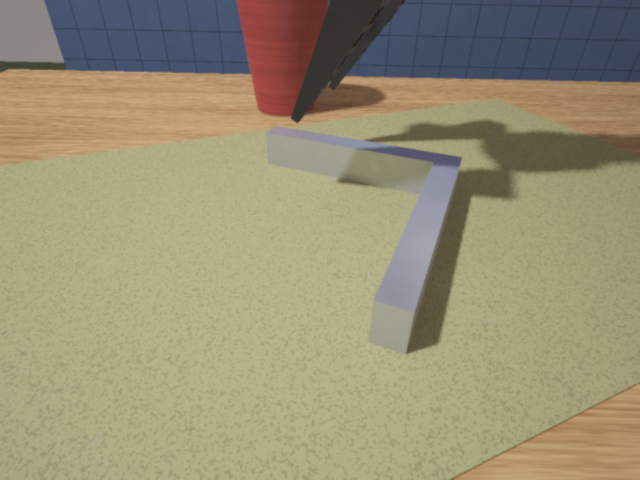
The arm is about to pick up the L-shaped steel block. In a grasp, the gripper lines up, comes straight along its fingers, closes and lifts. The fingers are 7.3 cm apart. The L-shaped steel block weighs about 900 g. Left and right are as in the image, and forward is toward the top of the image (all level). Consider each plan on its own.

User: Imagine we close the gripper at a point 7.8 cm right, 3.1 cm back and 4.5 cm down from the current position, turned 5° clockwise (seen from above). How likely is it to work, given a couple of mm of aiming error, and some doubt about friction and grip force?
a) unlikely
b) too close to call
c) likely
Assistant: a

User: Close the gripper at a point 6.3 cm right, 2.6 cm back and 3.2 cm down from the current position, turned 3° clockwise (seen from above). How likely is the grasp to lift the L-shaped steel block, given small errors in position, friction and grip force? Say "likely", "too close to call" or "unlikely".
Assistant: too close to call
